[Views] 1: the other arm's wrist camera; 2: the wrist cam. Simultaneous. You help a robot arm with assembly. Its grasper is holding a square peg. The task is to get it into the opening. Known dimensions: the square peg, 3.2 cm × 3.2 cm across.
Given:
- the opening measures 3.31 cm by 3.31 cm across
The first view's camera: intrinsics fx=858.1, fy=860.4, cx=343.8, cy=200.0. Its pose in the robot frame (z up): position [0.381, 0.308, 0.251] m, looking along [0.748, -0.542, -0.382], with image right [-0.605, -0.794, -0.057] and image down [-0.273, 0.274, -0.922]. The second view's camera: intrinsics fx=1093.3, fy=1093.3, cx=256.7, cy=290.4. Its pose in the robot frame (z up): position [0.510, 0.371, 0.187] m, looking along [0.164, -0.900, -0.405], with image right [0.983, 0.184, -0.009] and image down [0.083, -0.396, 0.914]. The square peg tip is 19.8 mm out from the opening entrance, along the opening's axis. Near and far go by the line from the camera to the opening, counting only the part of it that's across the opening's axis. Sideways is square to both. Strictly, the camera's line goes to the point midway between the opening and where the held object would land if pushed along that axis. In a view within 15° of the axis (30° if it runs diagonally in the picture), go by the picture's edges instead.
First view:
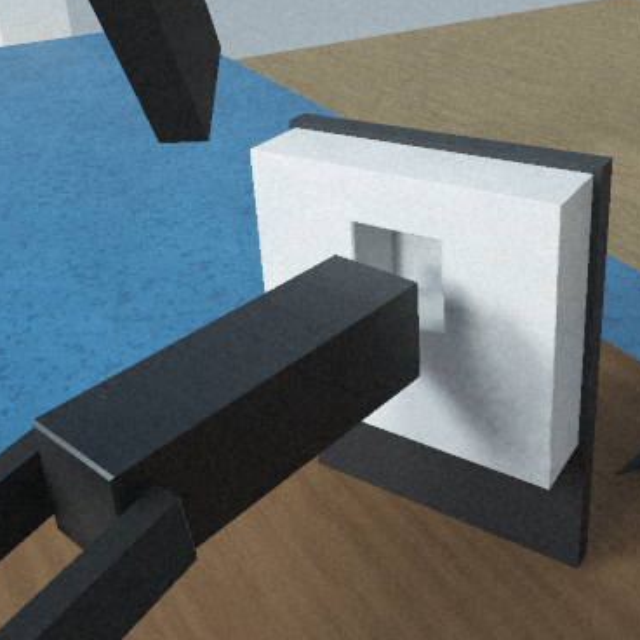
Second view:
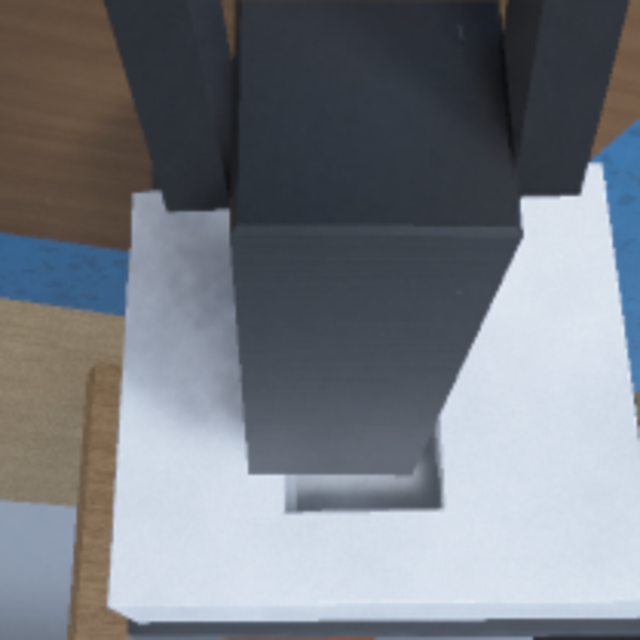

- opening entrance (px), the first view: (396, 278)
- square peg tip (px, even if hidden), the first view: (379, 313)
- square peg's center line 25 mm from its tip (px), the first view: (324, 349)
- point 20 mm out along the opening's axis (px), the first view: (364, 304)
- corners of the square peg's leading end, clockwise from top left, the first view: (339, 256), (417, 283), (419, 371), (345, 340)
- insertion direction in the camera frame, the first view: [0.56, -0.35, 0.75]
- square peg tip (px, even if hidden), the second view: (328, 398)
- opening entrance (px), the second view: (360, 433)
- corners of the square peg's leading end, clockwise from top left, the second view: (254, 328), (400, 329), (406, 472), (252, 471)
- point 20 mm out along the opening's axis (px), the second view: (354, 404)
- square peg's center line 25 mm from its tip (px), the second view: (334, 355)
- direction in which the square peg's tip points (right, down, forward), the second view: [0.01, 0.40, 0.91]
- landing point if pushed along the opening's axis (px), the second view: (336, 426)
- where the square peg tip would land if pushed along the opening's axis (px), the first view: (411, 286)

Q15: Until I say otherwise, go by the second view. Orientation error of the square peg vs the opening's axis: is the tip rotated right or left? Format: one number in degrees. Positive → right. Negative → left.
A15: -7

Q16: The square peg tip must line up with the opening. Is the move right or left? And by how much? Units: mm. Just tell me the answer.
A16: 4.8 mm right

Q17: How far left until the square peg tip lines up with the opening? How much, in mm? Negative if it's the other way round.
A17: -4.8

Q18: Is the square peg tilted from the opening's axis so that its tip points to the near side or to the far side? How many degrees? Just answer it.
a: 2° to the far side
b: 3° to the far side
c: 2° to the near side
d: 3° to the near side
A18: a

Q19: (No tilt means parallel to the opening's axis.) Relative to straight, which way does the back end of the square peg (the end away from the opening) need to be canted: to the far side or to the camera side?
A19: Far side

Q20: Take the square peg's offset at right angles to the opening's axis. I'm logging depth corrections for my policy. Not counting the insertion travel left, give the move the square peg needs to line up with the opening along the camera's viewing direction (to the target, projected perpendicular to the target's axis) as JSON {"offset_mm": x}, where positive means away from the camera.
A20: {"offset_mm": -2.7}

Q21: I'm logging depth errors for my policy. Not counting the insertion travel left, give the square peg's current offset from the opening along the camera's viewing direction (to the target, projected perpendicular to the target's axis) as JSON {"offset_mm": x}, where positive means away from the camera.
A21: {"offset_mm": 2.7}

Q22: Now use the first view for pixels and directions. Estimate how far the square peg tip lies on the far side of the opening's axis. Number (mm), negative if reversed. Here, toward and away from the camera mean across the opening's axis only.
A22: -2.5

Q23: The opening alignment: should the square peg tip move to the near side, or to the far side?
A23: far side

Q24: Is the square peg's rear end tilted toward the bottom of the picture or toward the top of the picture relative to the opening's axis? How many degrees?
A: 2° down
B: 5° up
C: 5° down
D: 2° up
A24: B

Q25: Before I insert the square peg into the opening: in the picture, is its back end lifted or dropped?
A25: Lifted
